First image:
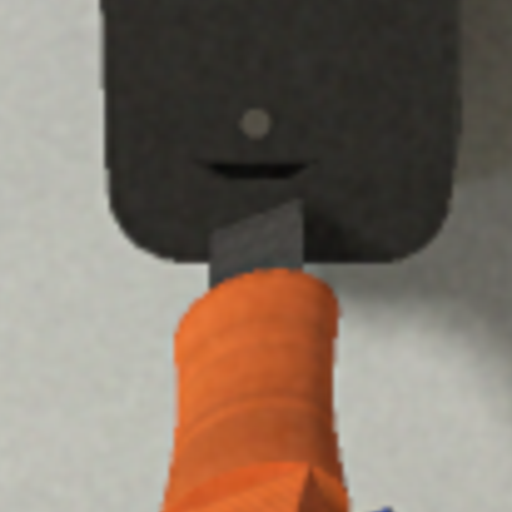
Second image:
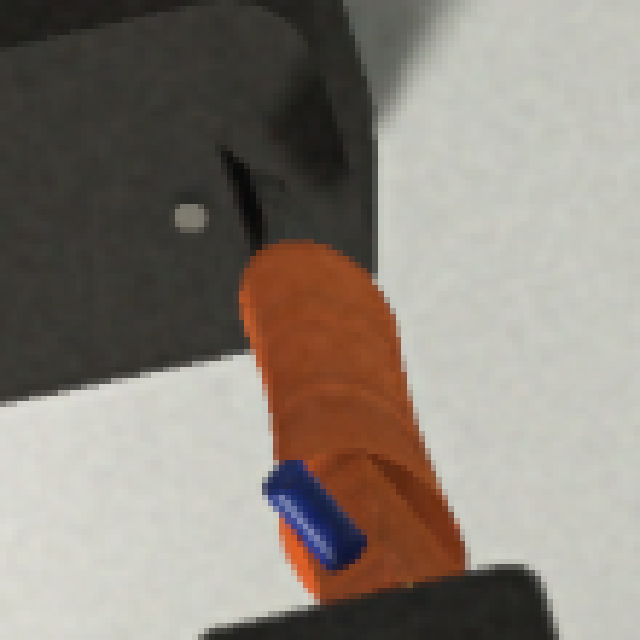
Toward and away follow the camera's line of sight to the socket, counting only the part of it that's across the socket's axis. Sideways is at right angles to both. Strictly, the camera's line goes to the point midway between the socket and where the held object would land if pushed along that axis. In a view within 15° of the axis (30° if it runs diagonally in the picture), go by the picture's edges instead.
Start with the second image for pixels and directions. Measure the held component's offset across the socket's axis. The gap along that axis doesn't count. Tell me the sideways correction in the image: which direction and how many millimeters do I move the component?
Left, 2.6 mm

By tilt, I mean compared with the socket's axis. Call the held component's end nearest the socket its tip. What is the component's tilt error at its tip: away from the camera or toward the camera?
The tip is off by 9.4° away from the camera.

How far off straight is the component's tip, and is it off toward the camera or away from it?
9.4°, away from the camera

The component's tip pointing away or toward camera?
away

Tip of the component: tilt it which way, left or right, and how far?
6.6° to the right

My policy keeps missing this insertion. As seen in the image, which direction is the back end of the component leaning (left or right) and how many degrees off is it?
Right, 6.6 degrees

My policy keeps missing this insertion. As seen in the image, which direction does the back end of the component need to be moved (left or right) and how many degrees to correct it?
Left, 6.6 degrees

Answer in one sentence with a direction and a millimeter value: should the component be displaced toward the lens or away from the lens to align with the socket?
It should be displaced 1.2 mm away from the lens.

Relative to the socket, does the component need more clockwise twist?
Yes.

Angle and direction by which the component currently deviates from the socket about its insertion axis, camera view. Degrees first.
20.6° counterclockwise

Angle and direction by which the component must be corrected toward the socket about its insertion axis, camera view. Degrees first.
20.6° clockwise
